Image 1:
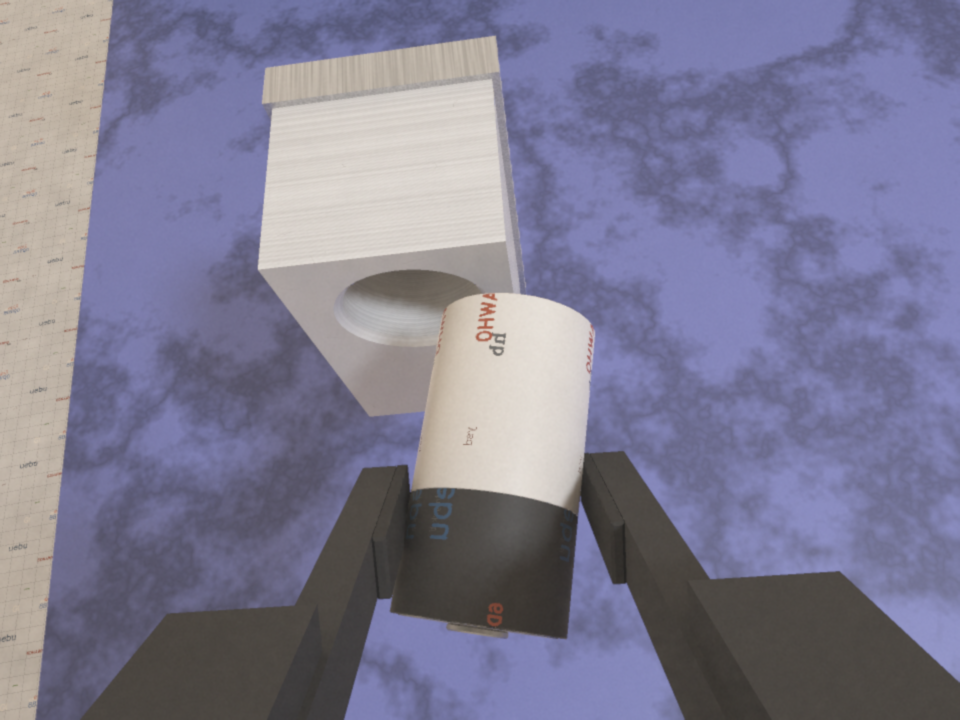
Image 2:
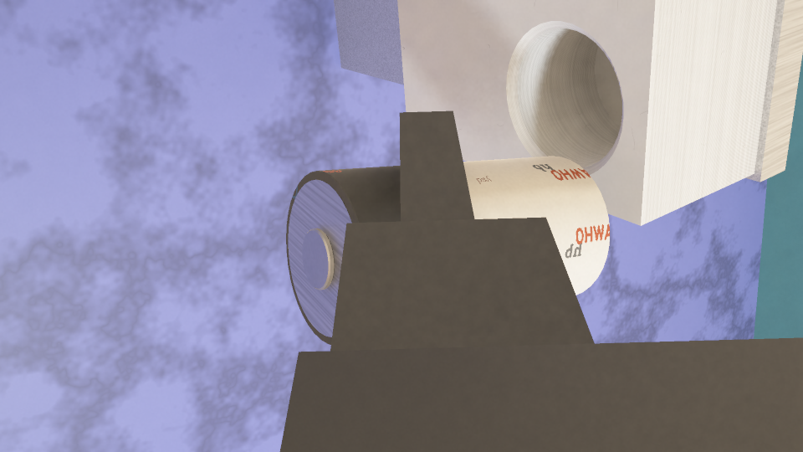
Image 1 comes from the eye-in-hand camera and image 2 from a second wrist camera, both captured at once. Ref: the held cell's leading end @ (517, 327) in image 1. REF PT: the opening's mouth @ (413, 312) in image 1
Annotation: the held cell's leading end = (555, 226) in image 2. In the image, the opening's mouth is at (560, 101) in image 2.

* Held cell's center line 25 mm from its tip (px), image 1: (502, 439)
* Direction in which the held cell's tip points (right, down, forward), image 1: [0.14, -0.92, 0.36]
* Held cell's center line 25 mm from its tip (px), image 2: (471, 238)
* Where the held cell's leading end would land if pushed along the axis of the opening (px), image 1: (513, 275)
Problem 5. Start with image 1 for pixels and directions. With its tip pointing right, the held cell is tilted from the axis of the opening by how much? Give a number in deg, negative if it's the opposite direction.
11
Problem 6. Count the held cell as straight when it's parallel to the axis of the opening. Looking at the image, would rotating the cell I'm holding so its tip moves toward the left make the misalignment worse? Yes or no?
No
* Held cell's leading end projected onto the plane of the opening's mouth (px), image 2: (594, 210)
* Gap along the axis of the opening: 13.1 mm
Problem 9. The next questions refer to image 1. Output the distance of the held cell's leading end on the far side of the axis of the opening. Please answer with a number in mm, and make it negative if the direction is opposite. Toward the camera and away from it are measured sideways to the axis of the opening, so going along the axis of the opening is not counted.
-14.5
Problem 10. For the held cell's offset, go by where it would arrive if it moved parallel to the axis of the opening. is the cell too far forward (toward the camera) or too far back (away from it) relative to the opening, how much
too far forward, 14.5 mm
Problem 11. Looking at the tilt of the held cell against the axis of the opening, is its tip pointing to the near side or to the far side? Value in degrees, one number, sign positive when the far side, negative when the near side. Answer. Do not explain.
-4
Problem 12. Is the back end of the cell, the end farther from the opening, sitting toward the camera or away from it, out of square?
Away from it
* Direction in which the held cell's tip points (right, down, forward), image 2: [0.84, -0.09, 0.54]
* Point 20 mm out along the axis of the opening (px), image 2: (497, 120)
